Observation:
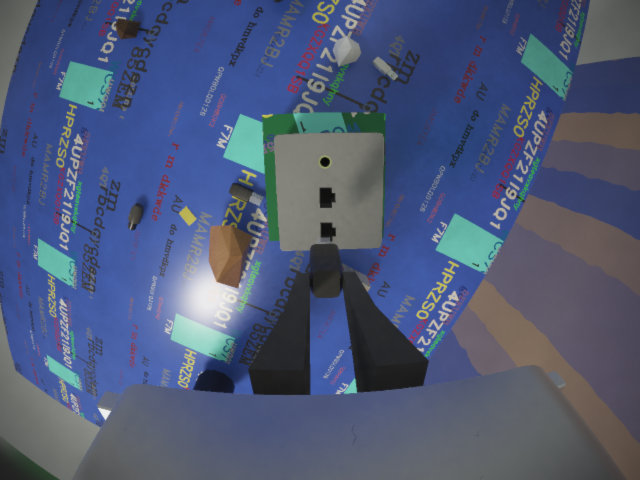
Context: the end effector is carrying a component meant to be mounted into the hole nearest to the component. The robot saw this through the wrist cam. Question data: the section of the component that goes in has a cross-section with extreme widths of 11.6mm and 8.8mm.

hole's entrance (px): [326, 232]
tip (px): [323, 247]
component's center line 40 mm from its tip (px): [326, 282]
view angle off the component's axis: 20°
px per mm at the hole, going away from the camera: 1.6
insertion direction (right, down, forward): [-0.02, -0.32, 0.95]
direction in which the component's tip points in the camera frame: [-0.02, -0.32, 0.95]
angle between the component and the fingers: 0°
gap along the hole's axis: 29 mm
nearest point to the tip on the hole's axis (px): [328, 248]
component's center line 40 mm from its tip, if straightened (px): [326, 282]
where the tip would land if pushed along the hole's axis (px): [321, 231]
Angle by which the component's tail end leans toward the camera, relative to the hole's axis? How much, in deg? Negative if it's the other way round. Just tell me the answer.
0
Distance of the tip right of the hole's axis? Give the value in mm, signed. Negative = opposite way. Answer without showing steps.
-3
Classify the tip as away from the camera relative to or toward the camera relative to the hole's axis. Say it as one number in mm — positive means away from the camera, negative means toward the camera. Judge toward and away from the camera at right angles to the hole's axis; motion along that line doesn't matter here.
-1
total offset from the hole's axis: 3 mm
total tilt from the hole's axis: 0°
